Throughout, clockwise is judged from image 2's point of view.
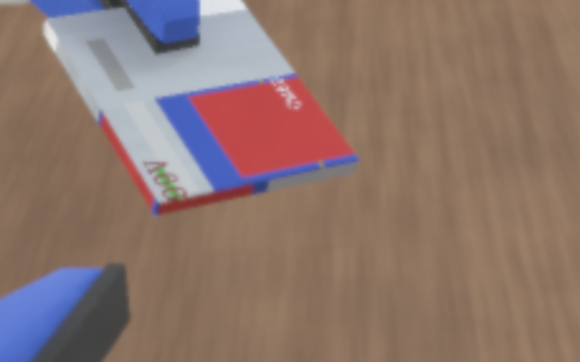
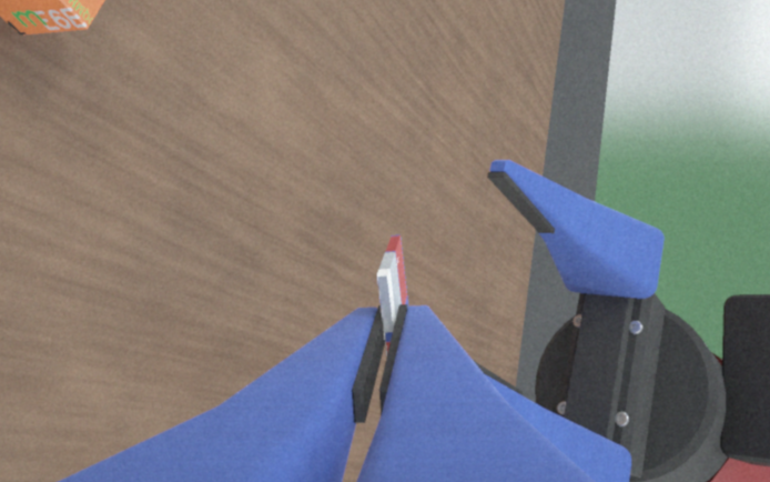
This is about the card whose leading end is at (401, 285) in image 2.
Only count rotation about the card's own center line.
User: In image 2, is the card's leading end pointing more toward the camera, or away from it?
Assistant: away

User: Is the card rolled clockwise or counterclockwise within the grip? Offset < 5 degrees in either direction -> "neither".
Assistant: neither
